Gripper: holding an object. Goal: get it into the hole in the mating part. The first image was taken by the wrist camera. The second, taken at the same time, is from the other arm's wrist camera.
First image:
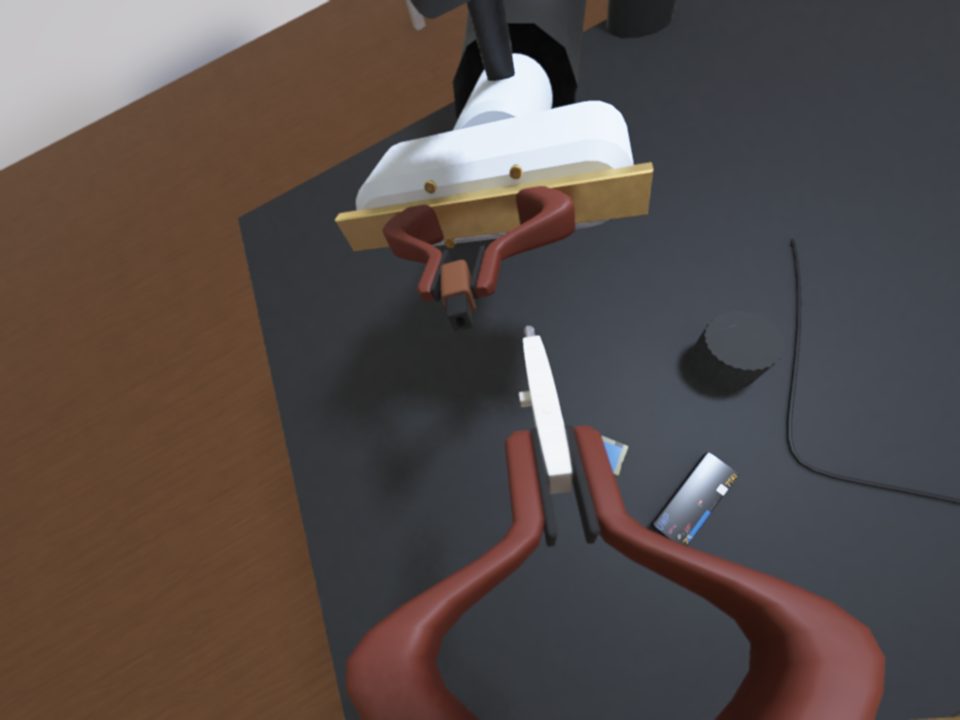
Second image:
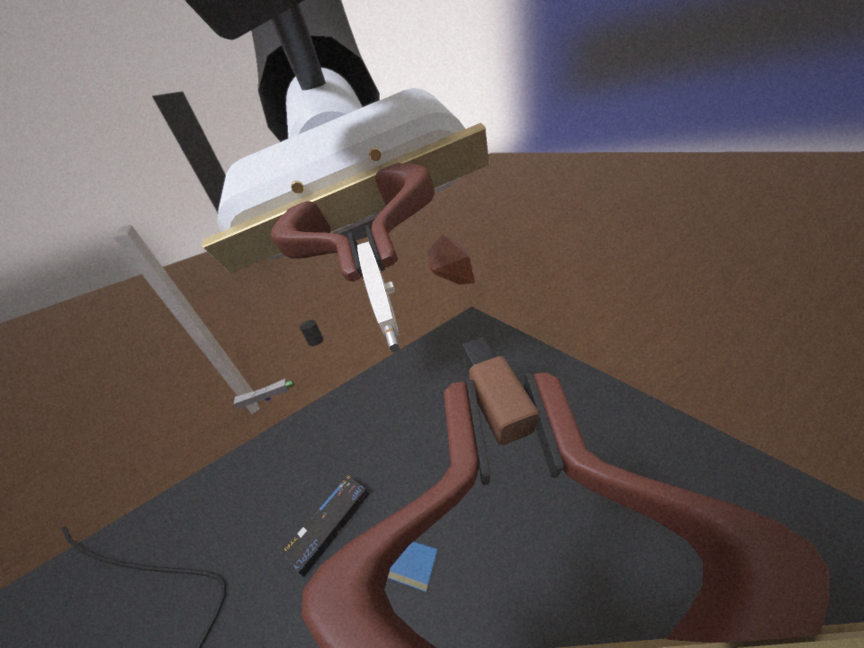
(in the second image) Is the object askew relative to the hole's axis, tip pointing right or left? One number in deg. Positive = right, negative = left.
-2
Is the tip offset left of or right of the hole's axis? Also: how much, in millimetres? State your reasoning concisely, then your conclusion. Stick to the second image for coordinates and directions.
Tip at (394, 348), hole at (472, 349)
Gap along the axis ≈ 9.4 mm
Pushed straight in, it lands at (403, 374)
Its miss has a component of 73.6 px left
Scale that way ≈ 3.86 px/mm
Offset = 73.6 / 3.86 = 19.1 mm
So: 19.1 mm left
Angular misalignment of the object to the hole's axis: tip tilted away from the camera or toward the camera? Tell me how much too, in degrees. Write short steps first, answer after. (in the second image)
Tip at (394, 348)
30 mm back along its center line: (374, 278)
If it were straight, that would be at (373, 284)
The difference has a component of 5.8 px toward the camera
At about 2.44 px/mm, that's 5.8 / 2.44 = 2.4 mm
Its rear end leans asin(2.4 / 30) = 5° that way, so its tip points away from the camera
So: 5° away
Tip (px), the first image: (528, 331)
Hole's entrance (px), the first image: (460, 322)
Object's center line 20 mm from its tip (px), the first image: (540, 385)
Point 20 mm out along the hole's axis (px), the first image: (464, 374)
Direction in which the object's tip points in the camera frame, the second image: [0.30, 0.73, -0.61]
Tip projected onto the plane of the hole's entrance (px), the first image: (523, 308)
